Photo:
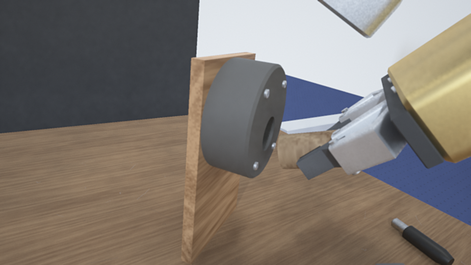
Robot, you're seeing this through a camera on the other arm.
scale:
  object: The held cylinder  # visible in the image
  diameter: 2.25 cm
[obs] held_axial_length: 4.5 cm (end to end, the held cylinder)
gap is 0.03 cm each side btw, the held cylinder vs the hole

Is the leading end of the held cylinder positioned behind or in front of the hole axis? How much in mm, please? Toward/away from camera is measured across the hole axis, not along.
Unclear from this view: somewhere between 1.0 mm behind and 13.0 mm behind. A closer look or another angle would help.

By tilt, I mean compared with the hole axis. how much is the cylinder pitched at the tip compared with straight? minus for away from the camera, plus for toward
-7°

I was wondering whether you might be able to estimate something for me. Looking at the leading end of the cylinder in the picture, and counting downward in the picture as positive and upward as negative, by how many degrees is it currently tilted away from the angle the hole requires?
+18°

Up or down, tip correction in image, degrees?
Up 18°

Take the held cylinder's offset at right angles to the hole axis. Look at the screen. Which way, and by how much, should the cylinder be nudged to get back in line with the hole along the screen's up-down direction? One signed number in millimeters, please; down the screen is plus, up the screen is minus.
-8.9 mm

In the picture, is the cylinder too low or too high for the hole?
It's too low in the picture.
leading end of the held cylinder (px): (282, 151)
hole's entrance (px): (268, 133)
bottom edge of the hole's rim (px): (264, 150)
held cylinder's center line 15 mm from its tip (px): (306, 150)
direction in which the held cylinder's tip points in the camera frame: [-0.90, 0.09, 0.43]
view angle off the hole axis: 76 degrees
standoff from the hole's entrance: 11.2 mm
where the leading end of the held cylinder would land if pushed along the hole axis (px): (266, 147)
